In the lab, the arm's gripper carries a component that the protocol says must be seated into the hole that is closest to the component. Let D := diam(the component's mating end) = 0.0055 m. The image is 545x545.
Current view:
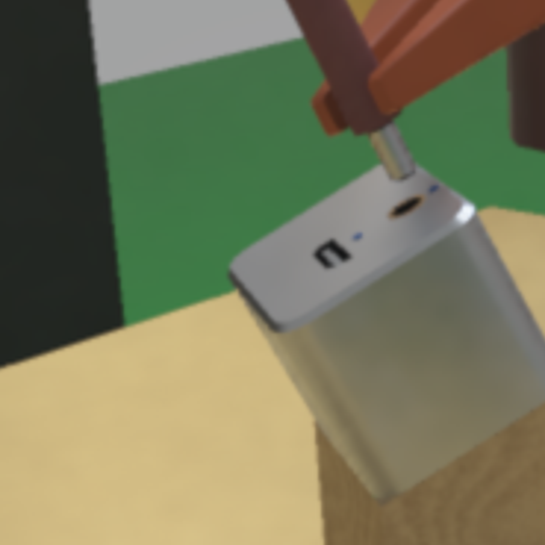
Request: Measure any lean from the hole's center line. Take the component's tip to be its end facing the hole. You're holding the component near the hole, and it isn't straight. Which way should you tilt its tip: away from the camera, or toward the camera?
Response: away
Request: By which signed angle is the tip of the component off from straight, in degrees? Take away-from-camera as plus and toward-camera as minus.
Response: -8°
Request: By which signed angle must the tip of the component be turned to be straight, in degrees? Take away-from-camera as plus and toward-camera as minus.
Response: +8°
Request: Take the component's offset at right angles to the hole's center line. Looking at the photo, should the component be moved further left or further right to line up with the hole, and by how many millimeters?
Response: Further left, 2.4 mm
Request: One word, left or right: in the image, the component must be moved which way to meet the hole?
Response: left
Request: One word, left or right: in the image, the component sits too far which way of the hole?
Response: right
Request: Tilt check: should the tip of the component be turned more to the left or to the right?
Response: right
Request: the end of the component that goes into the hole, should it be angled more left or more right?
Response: right
